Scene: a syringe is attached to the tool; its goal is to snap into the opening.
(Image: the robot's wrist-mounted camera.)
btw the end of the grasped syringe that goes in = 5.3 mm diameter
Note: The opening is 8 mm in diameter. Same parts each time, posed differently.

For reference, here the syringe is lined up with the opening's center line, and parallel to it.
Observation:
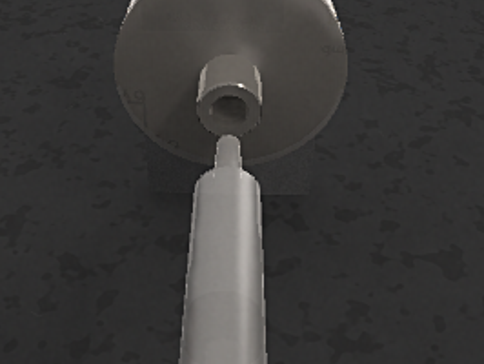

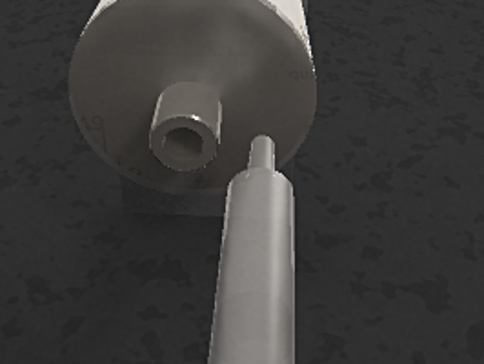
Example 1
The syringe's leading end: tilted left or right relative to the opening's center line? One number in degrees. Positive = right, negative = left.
2
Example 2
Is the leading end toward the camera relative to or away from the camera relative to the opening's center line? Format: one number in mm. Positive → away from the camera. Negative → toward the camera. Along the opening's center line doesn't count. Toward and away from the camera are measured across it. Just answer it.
-1.4
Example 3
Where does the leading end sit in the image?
(262, 144)

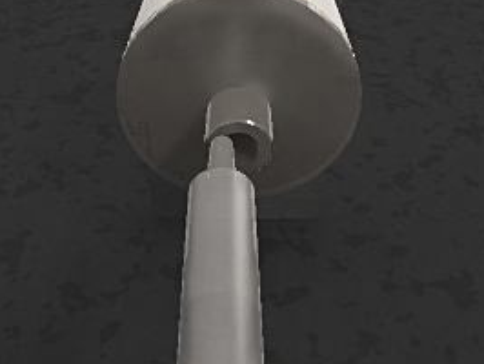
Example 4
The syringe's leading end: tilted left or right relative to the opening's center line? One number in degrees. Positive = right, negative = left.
-1
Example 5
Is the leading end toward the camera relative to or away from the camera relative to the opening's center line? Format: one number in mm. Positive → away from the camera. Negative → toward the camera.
-2.4
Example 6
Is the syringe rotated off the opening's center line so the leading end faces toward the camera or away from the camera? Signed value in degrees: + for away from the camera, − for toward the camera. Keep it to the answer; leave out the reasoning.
0
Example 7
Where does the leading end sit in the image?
(221, 144)

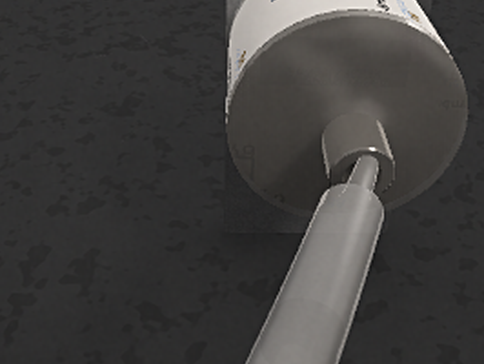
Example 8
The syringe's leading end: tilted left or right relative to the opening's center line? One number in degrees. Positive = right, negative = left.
19
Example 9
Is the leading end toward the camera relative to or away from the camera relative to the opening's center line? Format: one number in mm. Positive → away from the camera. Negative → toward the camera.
-4.2
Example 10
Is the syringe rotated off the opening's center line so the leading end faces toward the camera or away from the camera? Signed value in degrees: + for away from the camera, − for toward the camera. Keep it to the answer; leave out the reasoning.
9
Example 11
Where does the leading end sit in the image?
(367, 164)

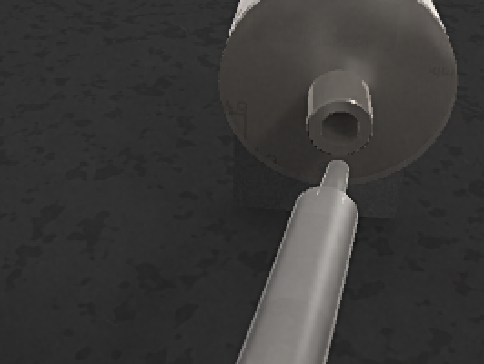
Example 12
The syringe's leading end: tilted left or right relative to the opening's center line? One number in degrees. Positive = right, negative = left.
9
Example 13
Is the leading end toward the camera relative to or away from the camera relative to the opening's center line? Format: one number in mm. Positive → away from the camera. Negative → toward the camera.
4.0
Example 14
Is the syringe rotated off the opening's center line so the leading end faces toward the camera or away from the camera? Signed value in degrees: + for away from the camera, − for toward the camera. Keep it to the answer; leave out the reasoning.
3
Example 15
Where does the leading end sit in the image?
(338, 169)

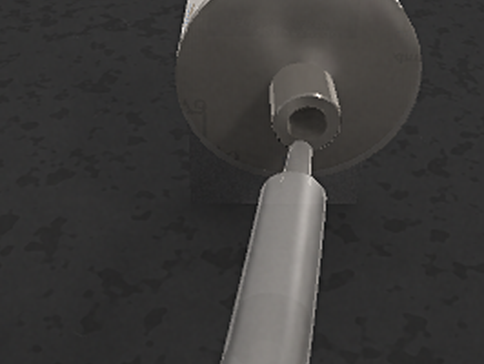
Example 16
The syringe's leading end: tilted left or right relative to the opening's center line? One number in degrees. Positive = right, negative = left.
9
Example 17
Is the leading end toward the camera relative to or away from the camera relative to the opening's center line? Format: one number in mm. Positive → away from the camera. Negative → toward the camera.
2.8
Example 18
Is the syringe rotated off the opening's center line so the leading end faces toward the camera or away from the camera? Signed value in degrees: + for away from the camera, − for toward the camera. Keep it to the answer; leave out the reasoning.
2
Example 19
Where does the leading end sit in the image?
(300, 149)

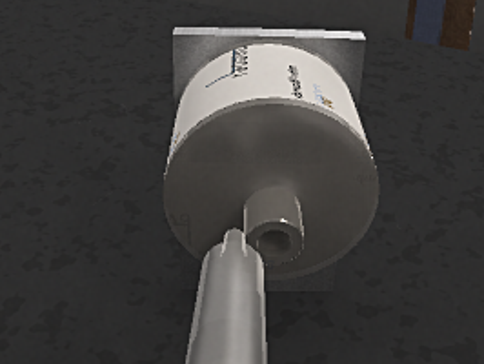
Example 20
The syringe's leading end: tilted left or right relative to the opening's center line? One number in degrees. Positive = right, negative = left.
0
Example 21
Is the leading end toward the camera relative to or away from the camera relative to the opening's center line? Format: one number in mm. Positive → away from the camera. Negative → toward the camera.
-8.6
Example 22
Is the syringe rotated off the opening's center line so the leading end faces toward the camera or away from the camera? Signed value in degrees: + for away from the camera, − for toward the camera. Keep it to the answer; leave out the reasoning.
16
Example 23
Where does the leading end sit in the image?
(234, 238)
